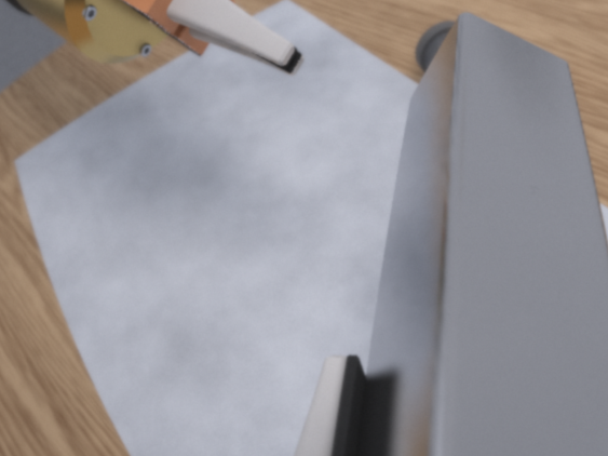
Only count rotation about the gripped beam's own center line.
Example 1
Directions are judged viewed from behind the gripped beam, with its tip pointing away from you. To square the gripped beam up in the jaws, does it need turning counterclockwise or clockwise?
counterclockwise
